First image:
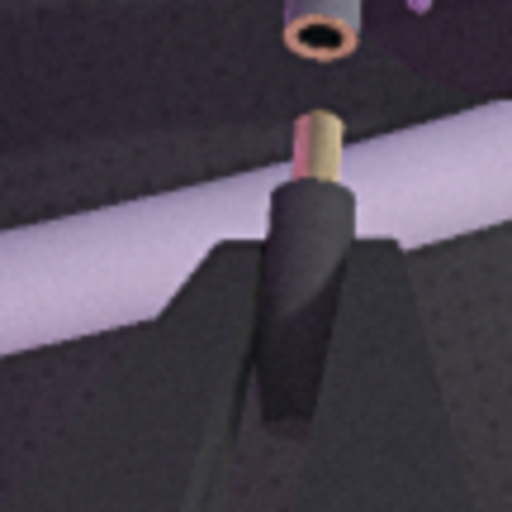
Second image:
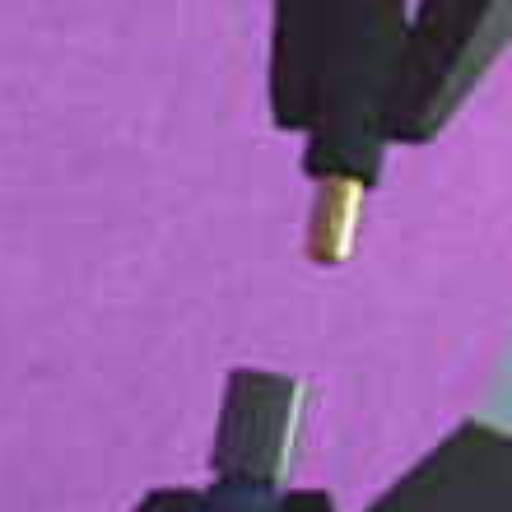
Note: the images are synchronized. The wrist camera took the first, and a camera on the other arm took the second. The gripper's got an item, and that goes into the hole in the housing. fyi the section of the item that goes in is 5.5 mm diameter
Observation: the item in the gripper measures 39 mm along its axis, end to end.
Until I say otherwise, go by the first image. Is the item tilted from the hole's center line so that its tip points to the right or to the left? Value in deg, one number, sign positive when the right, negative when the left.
-1
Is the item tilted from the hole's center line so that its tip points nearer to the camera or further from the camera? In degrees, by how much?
nearer, 2°
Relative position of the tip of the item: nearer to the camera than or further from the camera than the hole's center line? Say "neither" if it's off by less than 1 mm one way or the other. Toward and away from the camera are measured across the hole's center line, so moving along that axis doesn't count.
nearer
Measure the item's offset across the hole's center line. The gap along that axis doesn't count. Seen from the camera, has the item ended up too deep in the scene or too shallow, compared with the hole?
Too shallow
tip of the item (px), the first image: (320, 119)
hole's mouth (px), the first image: (320, 37)
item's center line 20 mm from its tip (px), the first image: (307, 268)
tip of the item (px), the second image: (322, 262)
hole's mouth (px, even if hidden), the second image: (268, 378)
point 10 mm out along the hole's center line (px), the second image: (285, 298)
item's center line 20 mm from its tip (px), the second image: (352, 109)
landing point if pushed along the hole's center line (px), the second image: (296, 390)
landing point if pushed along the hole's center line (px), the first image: (330, 11)
